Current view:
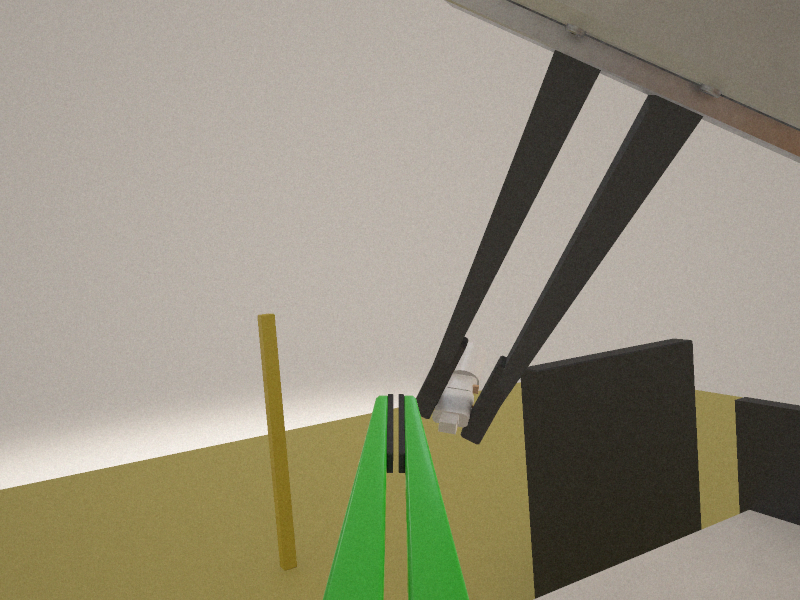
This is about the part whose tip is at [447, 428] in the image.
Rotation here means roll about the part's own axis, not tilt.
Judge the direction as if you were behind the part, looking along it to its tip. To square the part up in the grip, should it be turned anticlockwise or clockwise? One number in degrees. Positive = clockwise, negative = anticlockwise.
-19.3
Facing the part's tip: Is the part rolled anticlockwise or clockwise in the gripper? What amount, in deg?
19.3° anticlockwise
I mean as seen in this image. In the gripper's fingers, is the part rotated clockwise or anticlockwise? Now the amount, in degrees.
19.3° anticlockwise
